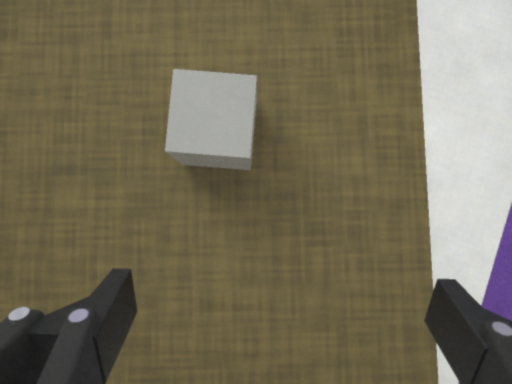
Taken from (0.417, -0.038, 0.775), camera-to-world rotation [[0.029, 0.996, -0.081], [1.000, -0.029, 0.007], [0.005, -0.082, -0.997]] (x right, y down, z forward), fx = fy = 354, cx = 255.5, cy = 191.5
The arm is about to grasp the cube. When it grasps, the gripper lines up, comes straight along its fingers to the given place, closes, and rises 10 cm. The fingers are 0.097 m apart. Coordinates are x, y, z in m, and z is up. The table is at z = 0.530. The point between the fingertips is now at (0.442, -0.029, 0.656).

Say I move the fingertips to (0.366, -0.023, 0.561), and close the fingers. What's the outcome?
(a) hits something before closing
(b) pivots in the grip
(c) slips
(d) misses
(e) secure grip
a
